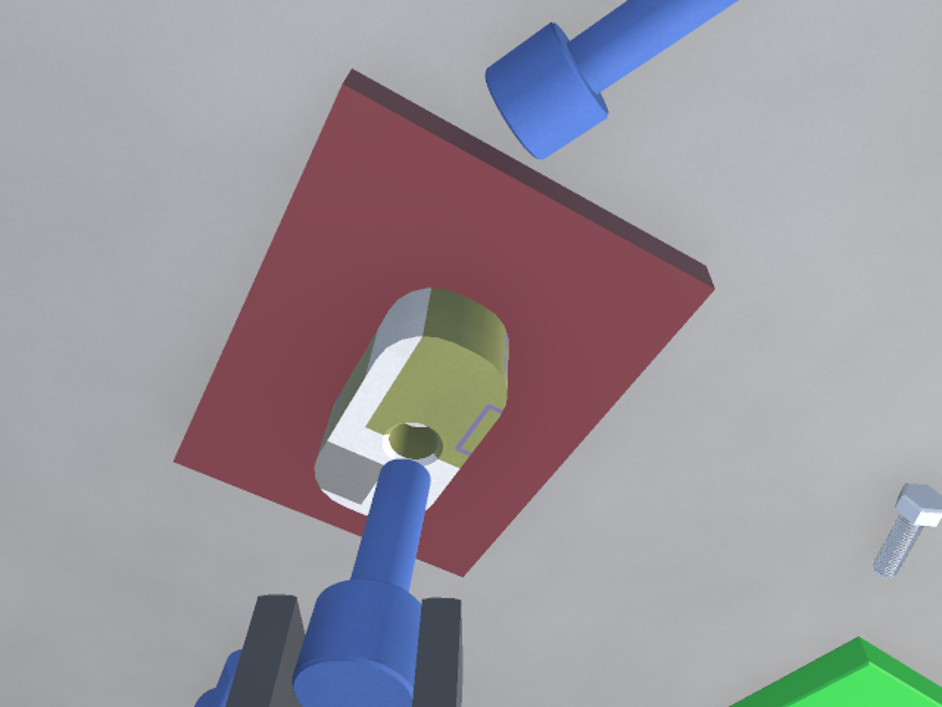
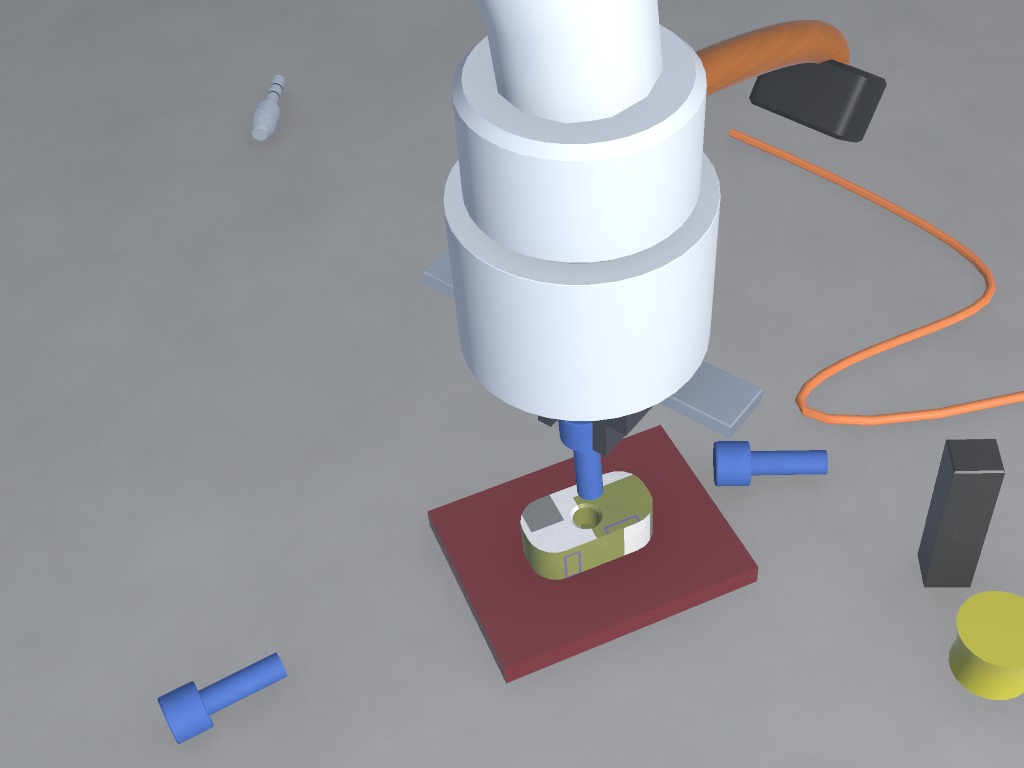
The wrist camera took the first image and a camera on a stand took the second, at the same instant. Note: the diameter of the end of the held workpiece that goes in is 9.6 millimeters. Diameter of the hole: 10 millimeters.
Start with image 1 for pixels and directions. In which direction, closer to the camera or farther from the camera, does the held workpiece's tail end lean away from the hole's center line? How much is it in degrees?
0°
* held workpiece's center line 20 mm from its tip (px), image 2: (586, 453)
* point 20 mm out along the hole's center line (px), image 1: (400, 520)
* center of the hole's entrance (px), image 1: (412, 444)
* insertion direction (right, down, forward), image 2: [0.07, 0.69, 0.72]
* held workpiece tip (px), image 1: (405, 477)
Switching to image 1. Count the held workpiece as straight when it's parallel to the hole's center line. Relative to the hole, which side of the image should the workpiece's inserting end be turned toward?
Left
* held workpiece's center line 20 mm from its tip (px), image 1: (385, 562)
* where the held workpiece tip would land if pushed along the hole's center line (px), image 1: (412, 433)
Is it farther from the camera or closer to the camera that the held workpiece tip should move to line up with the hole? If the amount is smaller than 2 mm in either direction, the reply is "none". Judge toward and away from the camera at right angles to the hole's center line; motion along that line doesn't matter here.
farther
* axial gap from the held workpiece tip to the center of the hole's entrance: 12.3 mm
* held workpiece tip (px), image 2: (590, 490)
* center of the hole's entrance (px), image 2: (586, 516)
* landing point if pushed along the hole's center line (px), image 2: (591, 511)
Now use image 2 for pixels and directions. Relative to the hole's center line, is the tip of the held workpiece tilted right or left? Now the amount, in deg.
2° right
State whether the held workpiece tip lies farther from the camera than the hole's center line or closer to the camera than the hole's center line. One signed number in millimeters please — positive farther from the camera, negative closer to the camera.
2.3
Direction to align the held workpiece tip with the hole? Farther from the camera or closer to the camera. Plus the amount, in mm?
2.3 mm closer
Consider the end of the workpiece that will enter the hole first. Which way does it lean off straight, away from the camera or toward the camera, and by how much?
Toward the camera, 2°
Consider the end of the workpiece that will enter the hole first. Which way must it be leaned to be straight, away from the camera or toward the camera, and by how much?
Away from the camera, 2°
